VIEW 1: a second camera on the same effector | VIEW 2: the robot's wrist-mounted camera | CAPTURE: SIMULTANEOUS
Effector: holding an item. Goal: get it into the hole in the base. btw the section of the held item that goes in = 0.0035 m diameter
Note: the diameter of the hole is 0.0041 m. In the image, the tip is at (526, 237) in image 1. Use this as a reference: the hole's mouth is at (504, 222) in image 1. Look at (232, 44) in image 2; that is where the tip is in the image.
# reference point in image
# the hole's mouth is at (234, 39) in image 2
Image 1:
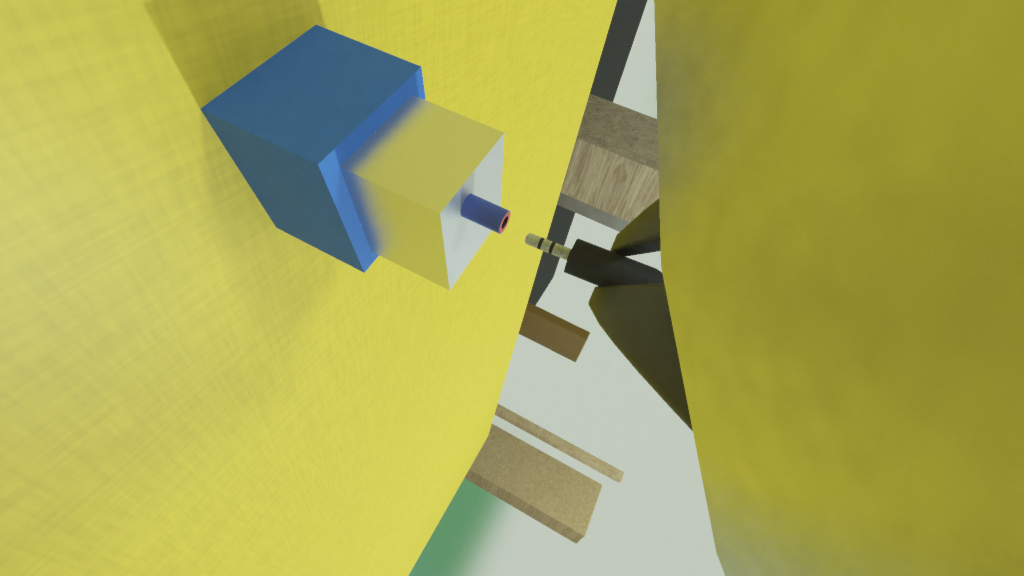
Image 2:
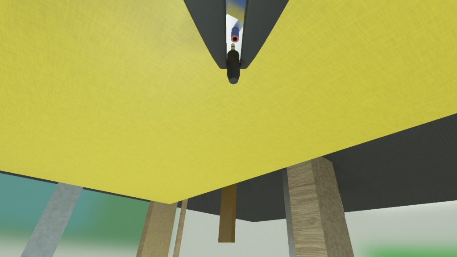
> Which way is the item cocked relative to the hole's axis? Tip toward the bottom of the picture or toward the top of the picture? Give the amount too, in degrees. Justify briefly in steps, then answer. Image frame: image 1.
Tip at (526, 237)
30 mm back along its center line: (624, 276)
If it were straight, that would be at (621, 281)
The difference has a component of 5.8 px toward the top of the picture
At about 3.61 px/mm, that's 5.8 / 3.61 = 1.6 mm
Its rear end leans asin(1.6 / 30) = 3° that way, so its tip points toward the bottom of the picture
So: down, 3°

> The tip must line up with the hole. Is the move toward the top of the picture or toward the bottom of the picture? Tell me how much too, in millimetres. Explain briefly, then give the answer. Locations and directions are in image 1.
Tip at (526, 237), hole at (504, 222)
Gap along the axis ≈ 7.8 mm
Pushed straight in, it lands at (502, 227)
Its miss has a component of 4.9 px toward the bottom of the picture
Scale that way ≈ 3.42 px/mm
Offset = 4.9 / 3.42 = 1.4 mm
So: up, 1.4 mm
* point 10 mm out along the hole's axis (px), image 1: (535, 236)
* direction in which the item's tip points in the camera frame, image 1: [-0.91, -0.38, 0.18]
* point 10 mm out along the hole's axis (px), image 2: (234, 45)
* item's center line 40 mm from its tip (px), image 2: (233, 77)
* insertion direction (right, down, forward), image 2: [0.06, -0.84, 0.54]
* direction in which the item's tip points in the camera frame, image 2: [0.00, -0.84, 0.53]
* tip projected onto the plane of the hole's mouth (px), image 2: (233, 39)

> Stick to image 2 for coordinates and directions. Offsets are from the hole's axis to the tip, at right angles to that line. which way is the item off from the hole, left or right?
left

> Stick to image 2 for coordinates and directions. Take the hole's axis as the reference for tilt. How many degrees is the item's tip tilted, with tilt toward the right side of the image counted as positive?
-3°

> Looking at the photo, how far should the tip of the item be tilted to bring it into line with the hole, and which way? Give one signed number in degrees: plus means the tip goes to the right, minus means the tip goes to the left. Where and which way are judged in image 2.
3°
